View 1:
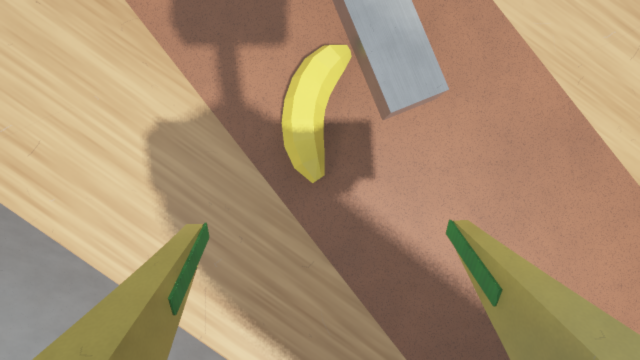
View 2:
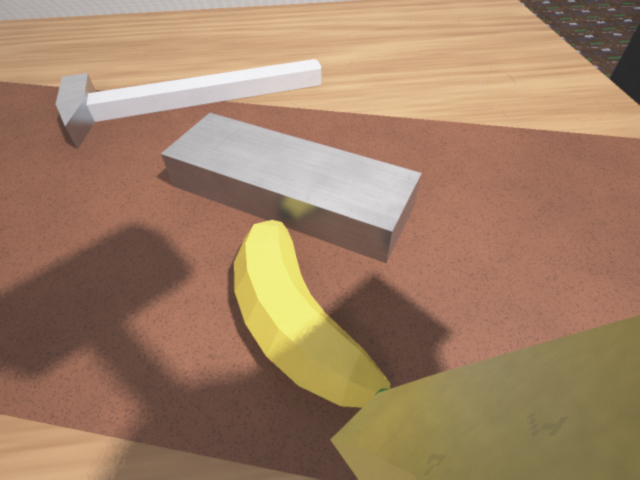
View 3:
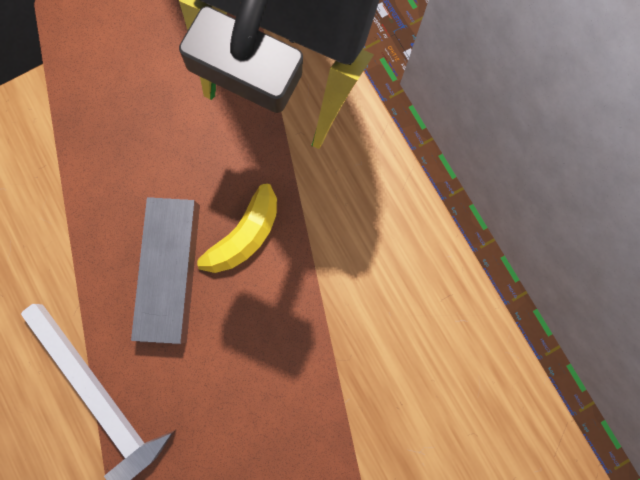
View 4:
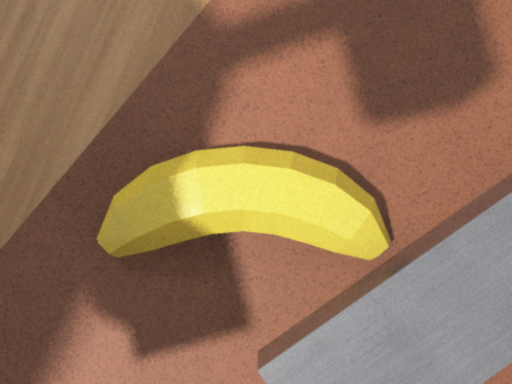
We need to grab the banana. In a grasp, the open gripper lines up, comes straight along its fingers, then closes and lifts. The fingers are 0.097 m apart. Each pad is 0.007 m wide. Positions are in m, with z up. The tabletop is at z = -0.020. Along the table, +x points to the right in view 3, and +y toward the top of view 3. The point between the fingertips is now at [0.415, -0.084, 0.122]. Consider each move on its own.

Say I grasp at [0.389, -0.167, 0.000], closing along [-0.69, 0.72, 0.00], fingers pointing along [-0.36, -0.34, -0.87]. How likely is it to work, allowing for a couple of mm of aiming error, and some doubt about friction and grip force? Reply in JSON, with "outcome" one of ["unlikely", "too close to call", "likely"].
{"outcome": "too close to call"}

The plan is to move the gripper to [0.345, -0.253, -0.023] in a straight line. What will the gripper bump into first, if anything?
The steel block

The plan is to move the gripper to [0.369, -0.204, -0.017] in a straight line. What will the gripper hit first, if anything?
The steel block

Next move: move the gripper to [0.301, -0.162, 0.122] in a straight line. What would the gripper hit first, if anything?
Nothing

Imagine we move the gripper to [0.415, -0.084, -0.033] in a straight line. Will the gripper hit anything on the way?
Yes.

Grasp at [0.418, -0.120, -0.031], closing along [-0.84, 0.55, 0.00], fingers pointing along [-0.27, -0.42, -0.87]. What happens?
A finger hits the table on the way in.

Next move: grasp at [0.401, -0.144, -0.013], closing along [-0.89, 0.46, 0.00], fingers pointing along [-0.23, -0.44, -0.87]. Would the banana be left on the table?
No.

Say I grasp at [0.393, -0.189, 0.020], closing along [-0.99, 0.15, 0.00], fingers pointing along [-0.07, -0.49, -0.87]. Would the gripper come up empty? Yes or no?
Yes

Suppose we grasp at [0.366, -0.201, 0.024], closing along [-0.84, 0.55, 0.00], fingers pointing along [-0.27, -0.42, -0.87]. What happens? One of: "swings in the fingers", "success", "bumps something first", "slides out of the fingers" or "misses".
misses
